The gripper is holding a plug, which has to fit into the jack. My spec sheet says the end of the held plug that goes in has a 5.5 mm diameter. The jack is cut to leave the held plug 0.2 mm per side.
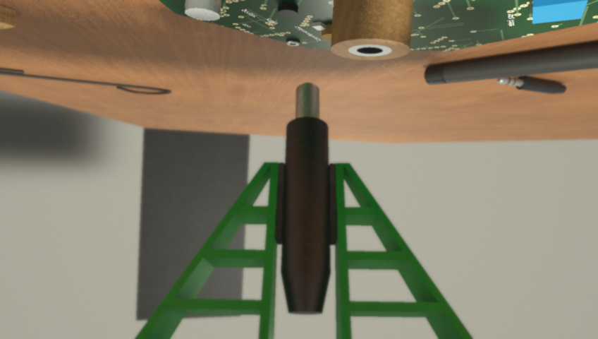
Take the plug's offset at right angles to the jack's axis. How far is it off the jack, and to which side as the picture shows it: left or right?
13.7 mm to the left
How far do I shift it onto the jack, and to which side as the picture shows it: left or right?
13.7 mm to the right
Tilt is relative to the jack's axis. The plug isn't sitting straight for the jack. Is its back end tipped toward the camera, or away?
Toward
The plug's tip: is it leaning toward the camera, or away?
away
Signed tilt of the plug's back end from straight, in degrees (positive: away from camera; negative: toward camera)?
-28°
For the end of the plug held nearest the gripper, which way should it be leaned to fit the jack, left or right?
left
